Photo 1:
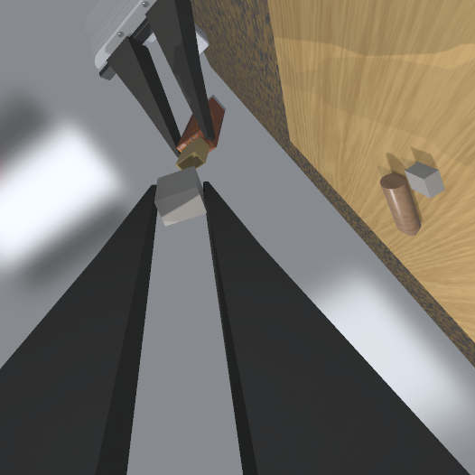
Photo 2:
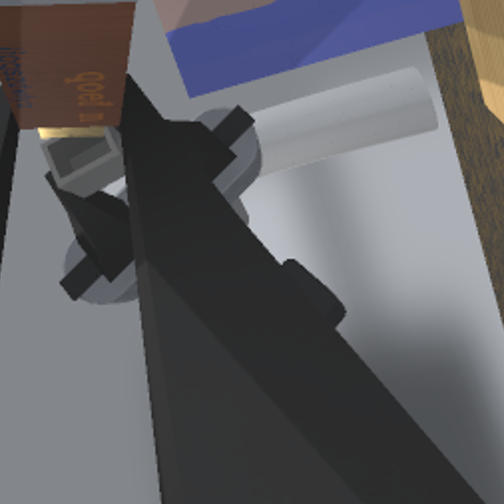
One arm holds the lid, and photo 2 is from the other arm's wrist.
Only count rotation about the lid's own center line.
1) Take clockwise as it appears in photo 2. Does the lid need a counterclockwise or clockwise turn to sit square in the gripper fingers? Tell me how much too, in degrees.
counterclockwise, 17°
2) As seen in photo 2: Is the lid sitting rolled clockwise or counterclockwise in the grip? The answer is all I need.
clockwise
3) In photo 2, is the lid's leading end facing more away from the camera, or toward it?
toward
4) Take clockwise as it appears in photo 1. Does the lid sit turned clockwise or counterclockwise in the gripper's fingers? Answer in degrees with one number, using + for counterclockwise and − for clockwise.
17
